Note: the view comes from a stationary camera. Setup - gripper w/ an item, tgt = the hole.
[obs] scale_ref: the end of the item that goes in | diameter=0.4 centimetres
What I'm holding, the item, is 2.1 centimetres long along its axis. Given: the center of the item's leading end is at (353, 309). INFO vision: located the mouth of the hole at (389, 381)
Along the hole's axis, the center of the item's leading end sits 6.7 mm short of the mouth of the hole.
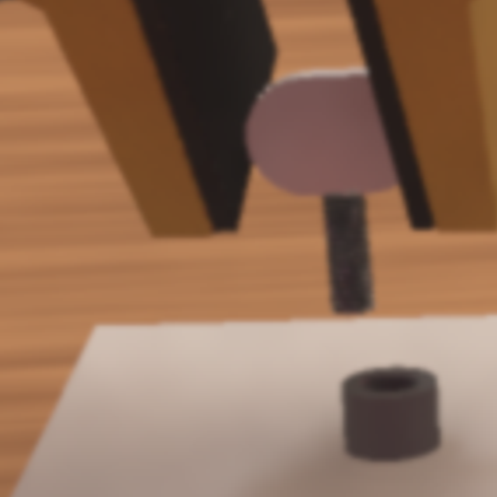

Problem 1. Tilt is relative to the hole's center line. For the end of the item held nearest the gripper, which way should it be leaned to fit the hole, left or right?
right
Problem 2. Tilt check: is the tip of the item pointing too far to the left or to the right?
right
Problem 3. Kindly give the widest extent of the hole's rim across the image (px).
57
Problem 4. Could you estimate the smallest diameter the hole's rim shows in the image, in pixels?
18
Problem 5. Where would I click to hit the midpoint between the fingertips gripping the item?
(344, 141)
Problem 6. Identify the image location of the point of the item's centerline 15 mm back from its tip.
(339, 143)
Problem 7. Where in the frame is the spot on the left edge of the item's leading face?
(329, 311)
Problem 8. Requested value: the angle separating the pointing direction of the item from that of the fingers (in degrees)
34.1
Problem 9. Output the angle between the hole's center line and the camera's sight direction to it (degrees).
70.9
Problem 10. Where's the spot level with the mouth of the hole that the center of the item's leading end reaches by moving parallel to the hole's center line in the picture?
(356, 381)
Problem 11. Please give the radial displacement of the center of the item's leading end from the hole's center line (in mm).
2.9
